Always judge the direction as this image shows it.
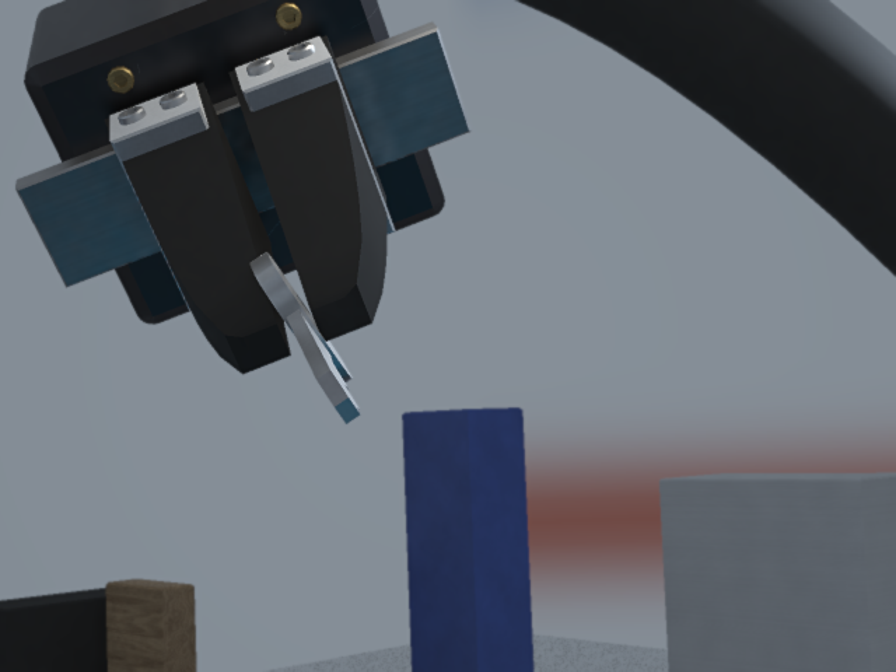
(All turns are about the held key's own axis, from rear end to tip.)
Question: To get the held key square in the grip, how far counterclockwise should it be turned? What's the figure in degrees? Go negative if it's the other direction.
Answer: -12
